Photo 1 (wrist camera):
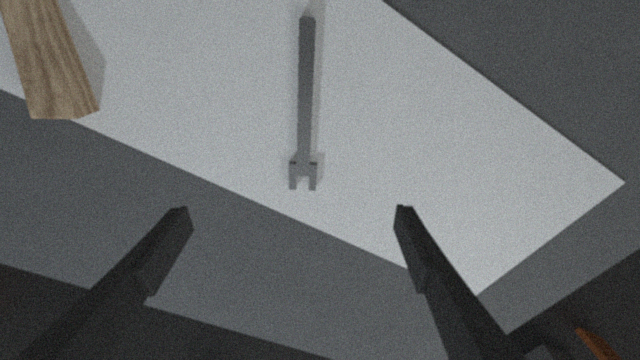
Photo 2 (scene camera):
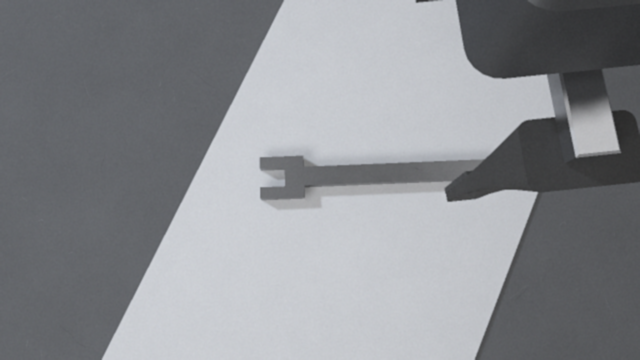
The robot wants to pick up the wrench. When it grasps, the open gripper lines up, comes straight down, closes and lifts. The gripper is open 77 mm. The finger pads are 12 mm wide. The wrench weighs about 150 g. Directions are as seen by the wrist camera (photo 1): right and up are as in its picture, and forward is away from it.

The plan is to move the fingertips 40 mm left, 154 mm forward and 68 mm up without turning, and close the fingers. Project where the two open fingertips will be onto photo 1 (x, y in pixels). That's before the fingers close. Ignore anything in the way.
(226, 123) and (307, 122)

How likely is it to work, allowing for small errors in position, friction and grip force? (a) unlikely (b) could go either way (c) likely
a

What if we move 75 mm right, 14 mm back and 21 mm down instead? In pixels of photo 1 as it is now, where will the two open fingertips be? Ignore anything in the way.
(398, 289) and (632, 286)

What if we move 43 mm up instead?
(191, 104) and (394, 102)

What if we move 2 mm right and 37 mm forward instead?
(230, 207) and (379, 206)
